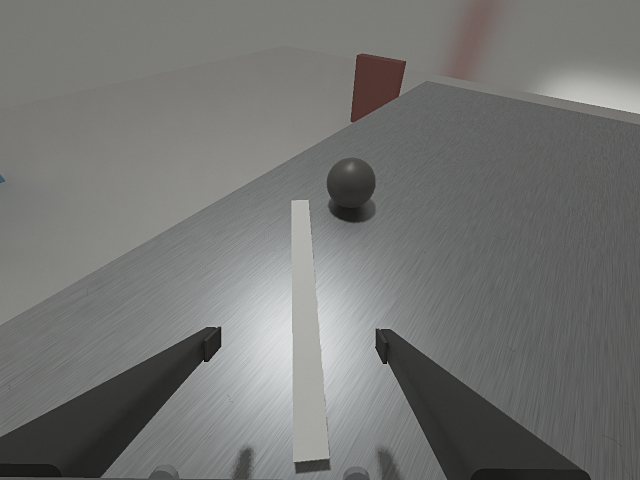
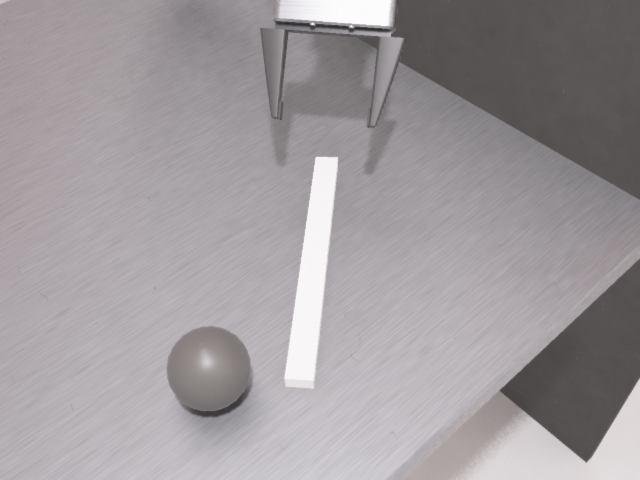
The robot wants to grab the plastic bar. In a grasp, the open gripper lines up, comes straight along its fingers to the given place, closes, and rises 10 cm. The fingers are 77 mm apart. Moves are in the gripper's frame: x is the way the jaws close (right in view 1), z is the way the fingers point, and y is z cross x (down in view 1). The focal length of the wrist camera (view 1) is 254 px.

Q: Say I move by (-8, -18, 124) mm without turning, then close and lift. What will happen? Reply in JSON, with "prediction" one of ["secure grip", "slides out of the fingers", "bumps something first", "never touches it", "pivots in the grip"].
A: {"prediction": "never touches it"}
